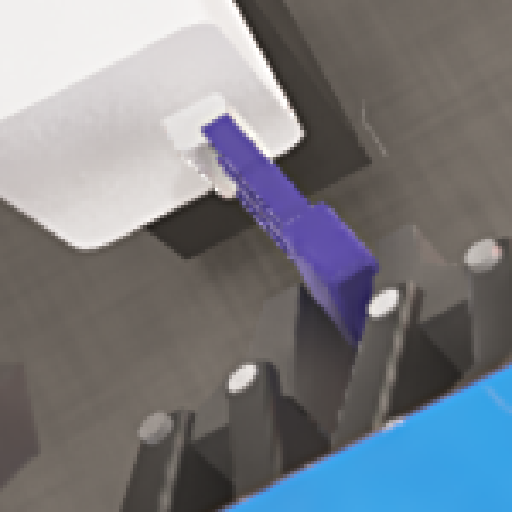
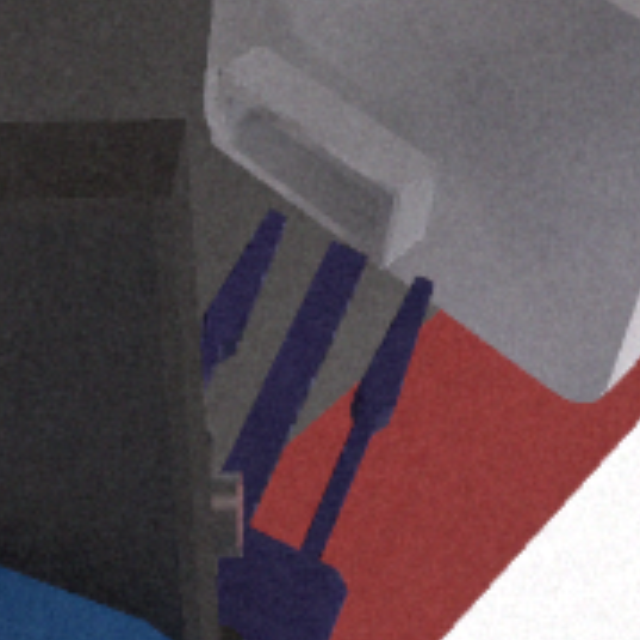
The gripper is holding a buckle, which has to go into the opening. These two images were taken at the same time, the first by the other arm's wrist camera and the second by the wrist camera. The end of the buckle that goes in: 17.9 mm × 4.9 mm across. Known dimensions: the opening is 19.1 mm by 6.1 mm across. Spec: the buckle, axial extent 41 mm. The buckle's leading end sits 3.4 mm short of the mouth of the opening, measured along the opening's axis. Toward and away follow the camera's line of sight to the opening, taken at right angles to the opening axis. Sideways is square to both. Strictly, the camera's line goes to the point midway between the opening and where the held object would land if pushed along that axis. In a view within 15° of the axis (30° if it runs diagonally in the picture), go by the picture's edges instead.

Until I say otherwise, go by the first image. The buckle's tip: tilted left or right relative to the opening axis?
left
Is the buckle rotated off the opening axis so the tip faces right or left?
left
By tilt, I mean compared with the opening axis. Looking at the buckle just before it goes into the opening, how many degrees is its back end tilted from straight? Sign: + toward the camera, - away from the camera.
+21°
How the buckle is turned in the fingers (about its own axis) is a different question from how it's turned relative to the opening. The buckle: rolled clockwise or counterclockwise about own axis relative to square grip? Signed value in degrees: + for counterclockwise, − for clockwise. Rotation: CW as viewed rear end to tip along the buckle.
-21
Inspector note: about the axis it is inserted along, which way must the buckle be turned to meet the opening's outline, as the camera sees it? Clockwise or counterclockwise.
counterclockwise
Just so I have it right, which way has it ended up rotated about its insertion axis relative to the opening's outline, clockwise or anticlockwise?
Clockwise
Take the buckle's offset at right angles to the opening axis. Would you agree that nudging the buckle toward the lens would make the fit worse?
Yes
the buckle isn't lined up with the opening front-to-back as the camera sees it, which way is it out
forward, toward the camera
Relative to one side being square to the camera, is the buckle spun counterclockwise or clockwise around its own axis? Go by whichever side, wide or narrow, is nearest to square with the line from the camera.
clockwise
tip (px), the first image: (232, 155)
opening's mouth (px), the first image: (230, 163)
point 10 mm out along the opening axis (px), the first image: (258, 216)
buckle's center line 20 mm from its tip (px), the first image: (298, 230)
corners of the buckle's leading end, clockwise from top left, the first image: (198, 128), (227, 111), (264, 181), (237, 198)
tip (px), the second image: (347, 258)
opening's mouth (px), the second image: (297, 168)
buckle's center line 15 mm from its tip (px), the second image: (281, 400)
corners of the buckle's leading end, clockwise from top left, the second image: (269, 207), (435, 282), (424, 308), (263, 235)
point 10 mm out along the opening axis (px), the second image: (223, 220)
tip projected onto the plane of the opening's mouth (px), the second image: (371, 239)
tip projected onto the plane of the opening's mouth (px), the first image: (222, 137)
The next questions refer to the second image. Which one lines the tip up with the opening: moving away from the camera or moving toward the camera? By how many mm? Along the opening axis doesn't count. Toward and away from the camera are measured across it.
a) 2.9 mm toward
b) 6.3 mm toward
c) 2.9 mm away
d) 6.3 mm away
c
